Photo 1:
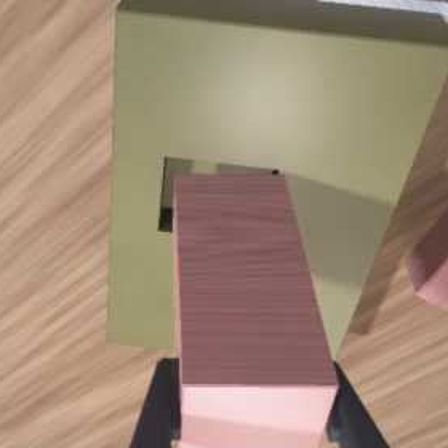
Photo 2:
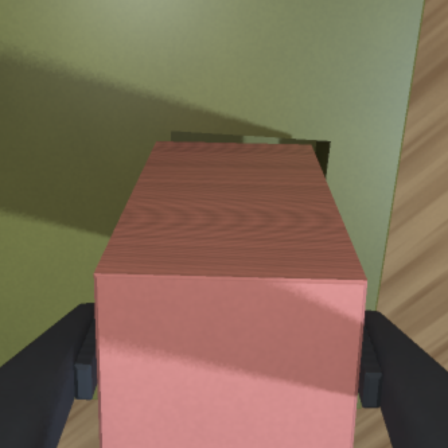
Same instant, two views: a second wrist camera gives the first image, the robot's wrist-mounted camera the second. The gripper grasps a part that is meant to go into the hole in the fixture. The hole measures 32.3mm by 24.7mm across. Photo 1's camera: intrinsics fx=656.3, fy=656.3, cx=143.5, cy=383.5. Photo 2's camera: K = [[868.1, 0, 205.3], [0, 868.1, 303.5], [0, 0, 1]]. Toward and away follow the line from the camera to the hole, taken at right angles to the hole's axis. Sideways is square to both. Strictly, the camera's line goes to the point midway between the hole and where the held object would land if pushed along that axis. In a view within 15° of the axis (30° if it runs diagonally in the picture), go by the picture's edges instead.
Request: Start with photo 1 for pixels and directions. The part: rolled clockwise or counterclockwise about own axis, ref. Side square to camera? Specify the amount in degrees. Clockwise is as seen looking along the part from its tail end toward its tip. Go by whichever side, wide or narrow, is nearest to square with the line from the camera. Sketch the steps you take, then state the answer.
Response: Across its tip, its midline runs from (174, 208) to (276, 209)
Square to the camera, that would run from (175, 217) to (277, 200)
So it's rolled about 12° clockwise
Final answer: Clockwise, 12 degrees
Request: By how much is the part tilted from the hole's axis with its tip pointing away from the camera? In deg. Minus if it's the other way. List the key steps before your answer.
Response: If it were straight, the part would be seen about 32° from end-on
It's seen about 33° from end-on
Its tail end leans 33 - 32 = 1° away from the camera, so its tip points toward the camera
Final answer: -1
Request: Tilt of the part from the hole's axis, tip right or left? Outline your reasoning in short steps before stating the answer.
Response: Tip at (225, 209)
50 mm back along its center line: (240, 325)
If it were straight, that would be at (219, 323)
The difference has a component of 21.7 px right
At about 4.22 px/mm, that's 21.7 / 4.22 = 5.1 mm
Its tail end leans asin(5.1 / 50) = 6° that way, so its tip points left
Final answer: Left
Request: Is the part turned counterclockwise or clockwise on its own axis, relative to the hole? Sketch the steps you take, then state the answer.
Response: Across its tip, its midline runs from (174, 208) to (276, 209)
Matched to the hole, that would run from (175, 206) to (276, 212)
So it's rolled about 3° counterclockwise
Final answer: Counterclockwise
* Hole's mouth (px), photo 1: (215, 202)
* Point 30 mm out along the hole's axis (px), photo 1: (210, 263)
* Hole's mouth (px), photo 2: (245, 196)
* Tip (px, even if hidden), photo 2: (232, 199)
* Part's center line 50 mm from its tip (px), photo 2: (229, 282)
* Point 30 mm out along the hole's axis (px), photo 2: (265, 239)
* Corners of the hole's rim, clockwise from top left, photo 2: (171, 130), (330, 141), (315, 257), (163, 249)
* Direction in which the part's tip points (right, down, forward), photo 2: [0.03, -0.36, 0.93]
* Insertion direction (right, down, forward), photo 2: [-0.07, -0.36, 0.93]
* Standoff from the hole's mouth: 3.2 mm
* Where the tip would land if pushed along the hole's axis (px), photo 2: (230, 195)
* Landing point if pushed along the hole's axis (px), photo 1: (226, 203)
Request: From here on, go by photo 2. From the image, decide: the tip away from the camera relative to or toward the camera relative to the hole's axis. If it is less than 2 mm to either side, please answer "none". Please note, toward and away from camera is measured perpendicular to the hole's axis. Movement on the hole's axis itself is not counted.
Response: none
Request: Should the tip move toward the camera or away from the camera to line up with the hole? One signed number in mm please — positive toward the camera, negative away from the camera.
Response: -1.5
